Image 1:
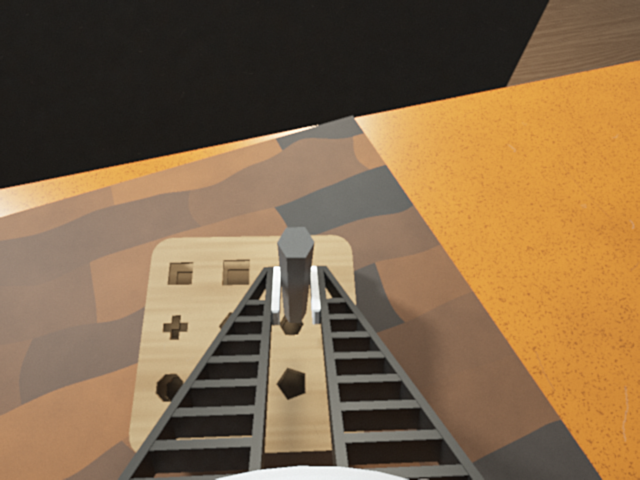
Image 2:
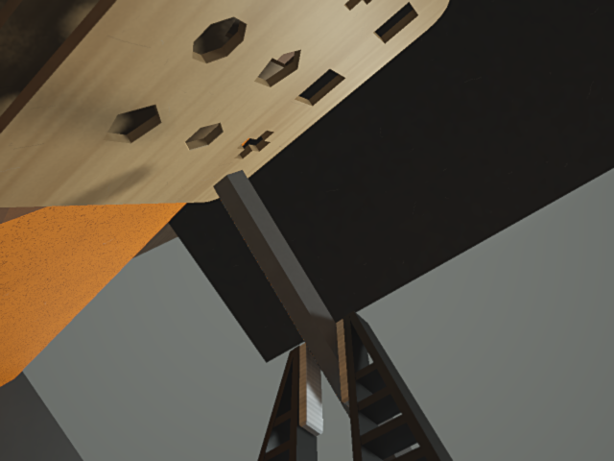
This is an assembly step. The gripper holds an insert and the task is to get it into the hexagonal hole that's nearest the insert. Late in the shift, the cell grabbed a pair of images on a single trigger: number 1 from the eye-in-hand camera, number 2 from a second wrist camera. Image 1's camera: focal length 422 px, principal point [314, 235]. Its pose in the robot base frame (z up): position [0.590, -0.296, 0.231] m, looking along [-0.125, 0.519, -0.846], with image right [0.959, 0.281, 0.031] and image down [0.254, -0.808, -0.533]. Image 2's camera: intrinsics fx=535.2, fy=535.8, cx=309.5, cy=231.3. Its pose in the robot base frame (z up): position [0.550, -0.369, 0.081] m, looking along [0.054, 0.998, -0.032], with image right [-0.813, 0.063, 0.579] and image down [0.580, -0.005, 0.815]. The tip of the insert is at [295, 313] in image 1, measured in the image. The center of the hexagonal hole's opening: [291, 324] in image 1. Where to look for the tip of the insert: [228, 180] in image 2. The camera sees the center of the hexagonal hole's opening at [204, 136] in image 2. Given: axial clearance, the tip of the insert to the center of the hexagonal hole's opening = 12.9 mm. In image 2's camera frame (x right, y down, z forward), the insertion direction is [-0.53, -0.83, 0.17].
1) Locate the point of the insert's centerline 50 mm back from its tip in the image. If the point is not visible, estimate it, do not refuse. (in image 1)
[295, 278]
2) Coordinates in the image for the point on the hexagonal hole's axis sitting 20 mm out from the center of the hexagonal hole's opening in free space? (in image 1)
[291, 314]
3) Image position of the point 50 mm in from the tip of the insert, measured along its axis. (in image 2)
[327, 346]
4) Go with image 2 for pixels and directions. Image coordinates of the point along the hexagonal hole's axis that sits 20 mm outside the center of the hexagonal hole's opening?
[242, 199]
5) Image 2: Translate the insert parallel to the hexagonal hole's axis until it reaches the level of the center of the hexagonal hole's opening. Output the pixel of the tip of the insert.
[205, 141]
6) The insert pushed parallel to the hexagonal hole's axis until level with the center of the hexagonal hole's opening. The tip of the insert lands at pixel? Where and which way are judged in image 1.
[295, 319]
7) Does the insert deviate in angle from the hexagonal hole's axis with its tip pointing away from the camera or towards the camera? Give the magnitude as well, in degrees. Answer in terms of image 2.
towards, 0.2°
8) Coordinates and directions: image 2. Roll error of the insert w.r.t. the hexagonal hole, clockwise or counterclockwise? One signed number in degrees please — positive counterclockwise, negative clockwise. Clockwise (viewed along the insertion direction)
0.0
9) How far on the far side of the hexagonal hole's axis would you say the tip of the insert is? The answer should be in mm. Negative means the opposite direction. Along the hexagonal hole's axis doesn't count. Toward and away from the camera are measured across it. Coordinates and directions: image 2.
2.8
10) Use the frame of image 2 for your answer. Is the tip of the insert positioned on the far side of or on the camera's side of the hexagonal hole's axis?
far side
